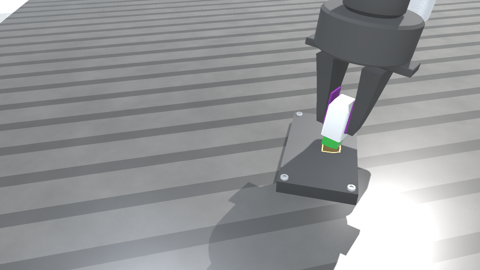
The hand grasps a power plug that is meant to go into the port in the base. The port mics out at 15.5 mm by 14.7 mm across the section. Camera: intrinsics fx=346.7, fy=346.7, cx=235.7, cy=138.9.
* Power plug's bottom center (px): (331, 143)
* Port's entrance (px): (331, 147)
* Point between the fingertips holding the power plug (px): (338, 125)
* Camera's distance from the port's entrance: 33.5 cm
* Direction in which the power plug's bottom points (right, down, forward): [-0.08, 0.82, 0.57]
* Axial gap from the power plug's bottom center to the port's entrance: 4.2 mm
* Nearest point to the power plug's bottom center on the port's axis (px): (331, 143)
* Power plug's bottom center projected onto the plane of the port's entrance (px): (331, 147)
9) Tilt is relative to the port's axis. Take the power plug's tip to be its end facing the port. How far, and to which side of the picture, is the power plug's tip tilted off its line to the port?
5.7° to the left
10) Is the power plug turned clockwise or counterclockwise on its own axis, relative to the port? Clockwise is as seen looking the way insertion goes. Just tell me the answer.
Clockwise
